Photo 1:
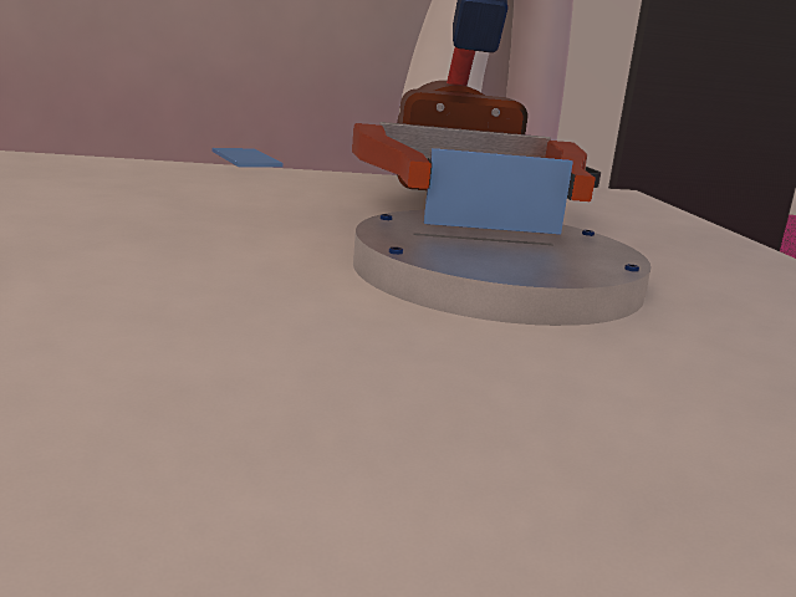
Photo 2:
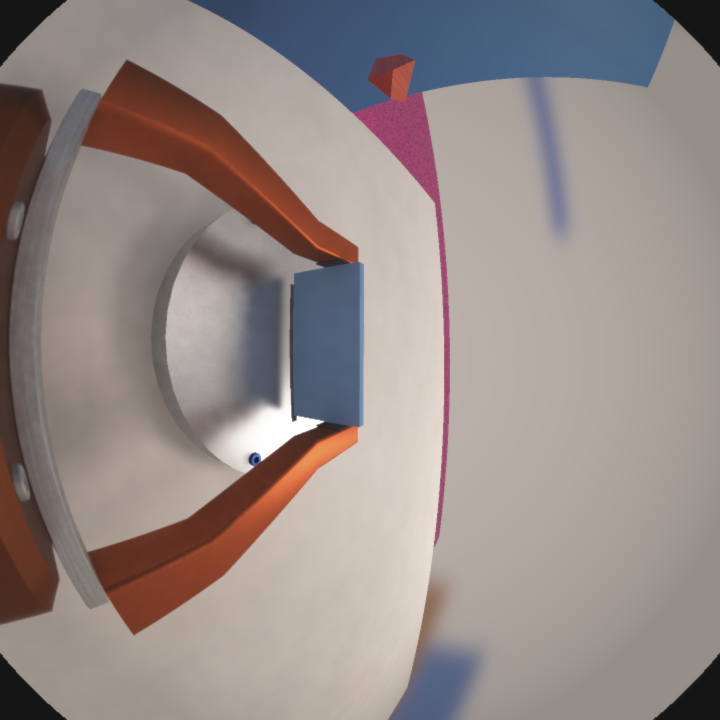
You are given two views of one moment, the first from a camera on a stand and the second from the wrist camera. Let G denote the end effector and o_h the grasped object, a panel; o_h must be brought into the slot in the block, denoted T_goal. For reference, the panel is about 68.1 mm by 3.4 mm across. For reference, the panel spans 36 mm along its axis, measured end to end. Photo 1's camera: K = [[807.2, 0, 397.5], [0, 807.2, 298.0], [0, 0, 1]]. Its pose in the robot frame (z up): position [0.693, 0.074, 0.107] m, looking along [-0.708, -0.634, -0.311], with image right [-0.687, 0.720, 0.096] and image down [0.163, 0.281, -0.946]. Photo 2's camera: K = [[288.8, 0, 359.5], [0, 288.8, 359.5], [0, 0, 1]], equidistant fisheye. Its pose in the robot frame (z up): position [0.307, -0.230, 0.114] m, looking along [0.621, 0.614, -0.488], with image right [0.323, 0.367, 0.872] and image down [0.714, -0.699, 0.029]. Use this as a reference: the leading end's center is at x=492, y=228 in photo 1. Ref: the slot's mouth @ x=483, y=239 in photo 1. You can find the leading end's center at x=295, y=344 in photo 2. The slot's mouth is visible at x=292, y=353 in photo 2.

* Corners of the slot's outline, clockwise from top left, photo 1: x=413, y=232, x=551, y=243, x=553, y=245, x=414, y=235
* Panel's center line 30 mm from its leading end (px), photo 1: x=500, y=167
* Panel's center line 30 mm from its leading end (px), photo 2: x=348, y=344
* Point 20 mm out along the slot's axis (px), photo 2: x=325, y=354
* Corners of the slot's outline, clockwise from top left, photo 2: x=290, y=283, x=296, y=285, x=297, y=420, x=291, y=422
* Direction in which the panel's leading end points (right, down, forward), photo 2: [-0.87, -0.03, 0.49]
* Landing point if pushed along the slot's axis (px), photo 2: x=287, y=344
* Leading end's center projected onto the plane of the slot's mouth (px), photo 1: x=491, y=238
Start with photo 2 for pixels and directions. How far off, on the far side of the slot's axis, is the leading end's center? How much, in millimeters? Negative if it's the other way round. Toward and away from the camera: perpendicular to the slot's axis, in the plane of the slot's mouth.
-4
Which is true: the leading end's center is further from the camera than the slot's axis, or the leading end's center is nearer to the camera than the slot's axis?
Nearer
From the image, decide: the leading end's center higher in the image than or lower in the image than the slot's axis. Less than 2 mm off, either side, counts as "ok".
Higher
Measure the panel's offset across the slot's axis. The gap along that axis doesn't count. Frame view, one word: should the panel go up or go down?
down
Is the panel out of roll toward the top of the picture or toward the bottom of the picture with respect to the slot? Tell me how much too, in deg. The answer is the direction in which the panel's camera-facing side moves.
0°
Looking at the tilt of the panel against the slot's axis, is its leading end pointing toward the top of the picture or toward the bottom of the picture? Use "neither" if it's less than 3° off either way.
neither
